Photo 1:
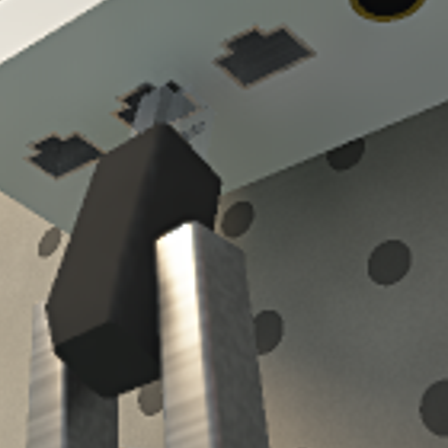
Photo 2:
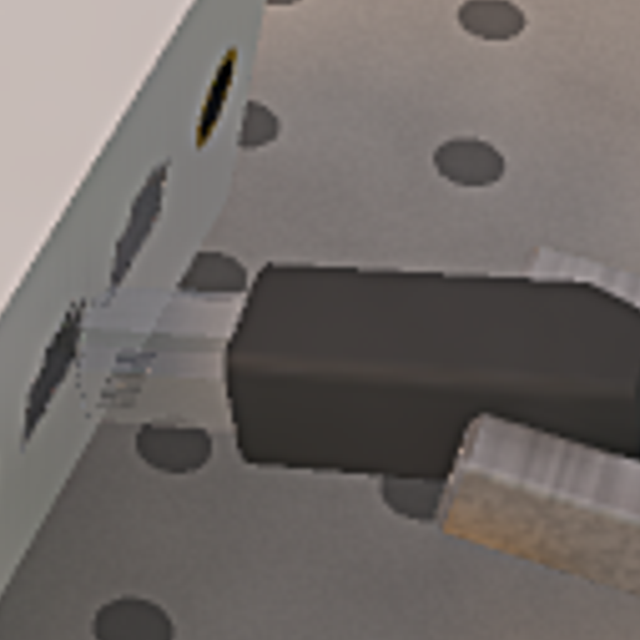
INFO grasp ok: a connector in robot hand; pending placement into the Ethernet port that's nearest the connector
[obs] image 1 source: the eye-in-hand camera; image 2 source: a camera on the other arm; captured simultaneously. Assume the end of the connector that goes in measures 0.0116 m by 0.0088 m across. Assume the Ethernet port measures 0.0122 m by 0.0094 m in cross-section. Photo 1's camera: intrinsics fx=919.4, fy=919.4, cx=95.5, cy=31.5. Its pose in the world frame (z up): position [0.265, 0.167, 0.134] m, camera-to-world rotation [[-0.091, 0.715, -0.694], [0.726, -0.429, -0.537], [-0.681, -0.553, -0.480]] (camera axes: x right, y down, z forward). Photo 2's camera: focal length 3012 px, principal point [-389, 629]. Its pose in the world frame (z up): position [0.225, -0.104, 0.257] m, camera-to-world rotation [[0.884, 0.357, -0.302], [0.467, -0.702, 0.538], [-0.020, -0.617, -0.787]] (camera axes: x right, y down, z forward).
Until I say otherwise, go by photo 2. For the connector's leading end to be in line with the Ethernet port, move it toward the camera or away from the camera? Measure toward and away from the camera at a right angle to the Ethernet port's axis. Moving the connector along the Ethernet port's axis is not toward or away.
toward
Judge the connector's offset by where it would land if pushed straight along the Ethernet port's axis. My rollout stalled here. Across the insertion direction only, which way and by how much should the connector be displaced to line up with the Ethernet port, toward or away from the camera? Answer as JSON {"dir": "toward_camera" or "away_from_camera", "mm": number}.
{"dir": "toward_camera", "mm": 2.6}
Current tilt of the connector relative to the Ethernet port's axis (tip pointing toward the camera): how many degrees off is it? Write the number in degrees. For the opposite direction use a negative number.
-9
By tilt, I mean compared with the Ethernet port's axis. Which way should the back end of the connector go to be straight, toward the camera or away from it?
Away from the camera, by 9°.
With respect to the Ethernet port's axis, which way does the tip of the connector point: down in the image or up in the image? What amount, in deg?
down, 14°
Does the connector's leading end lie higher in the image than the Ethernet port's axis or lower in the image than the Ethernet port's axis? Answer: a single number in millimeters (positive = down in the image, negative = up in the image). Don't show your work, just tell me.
-3.3
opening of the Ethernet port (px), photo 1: [157, 110]
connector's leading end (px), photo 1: [175, 113]
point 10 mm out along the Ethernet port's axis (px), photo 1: [154, 159]
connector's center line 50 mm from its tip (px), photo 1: [109, 357]
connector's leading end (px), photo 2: [98, 352]
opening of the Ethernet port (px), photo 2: [53, 373]
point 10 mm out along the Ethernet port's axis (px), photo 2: [151, 408]
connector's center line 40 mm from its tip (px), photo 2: [524, 383]
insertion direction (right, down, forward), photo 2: [-0.88, -0.36, 0.30]
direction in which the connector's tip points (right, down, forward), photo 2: [-0.88, -0.11, 0.47]
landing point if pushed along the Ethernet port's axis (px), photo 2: [70, 342]
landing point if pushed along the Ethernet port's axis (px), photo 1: [175, 100]
